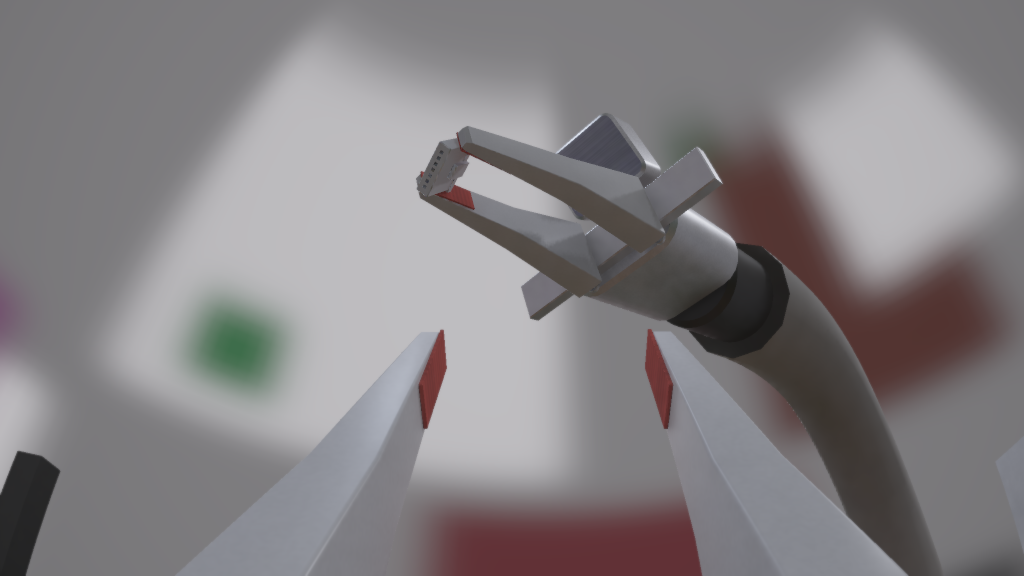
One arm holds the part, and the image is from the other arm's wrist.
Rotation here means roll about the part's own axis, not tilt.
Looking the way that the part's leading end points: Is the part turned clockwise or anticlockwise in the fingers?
Clockwise
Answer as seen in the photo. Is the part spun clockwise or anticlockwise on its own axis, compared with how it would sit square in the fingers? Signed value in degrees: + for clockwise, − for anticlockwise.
-16
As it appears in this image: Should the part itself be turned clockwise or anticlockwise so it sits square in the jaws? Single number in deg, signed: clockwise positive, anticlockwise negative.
16
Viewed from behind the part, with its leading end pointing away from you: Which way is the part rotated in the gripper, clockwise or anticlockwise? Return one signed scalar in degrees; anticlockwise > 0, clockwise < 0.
-16
